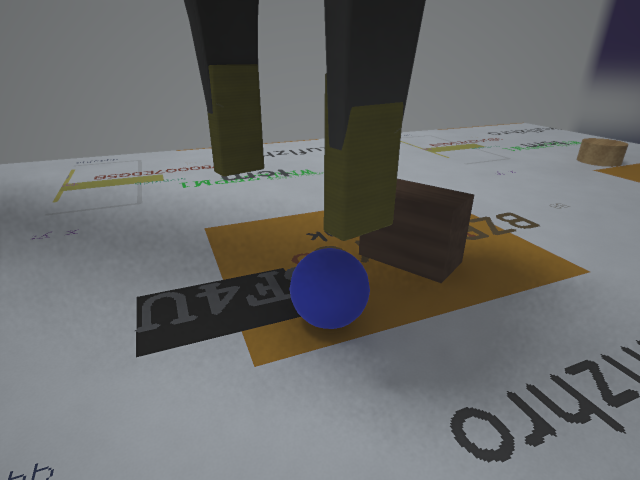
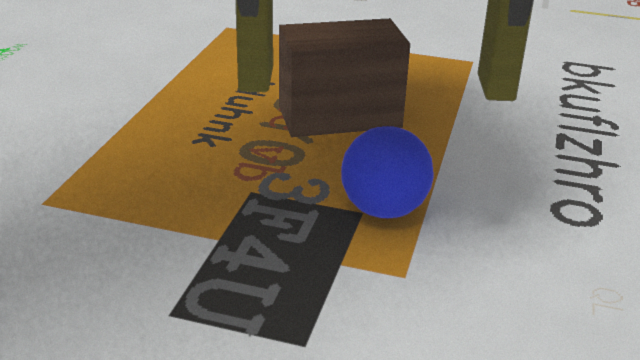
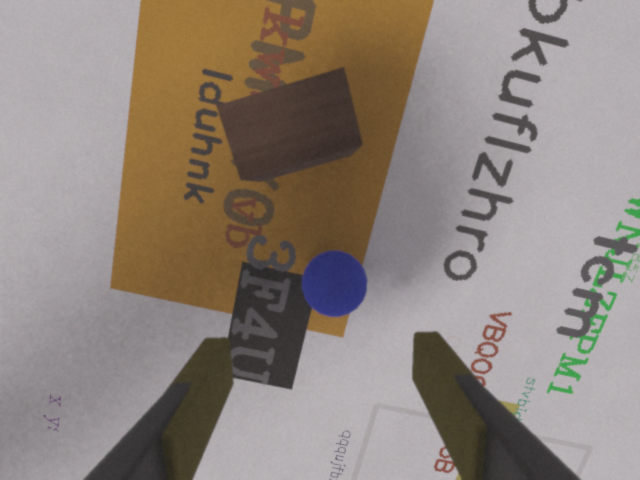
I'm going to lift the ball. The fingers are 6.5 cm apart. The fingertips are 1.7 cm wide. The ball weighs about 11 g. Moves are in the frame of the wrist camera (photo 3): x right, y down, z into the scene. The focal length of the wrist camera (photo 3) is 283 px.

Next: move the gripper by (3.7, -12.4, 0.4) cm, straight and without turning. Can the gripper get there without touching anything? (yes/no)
no
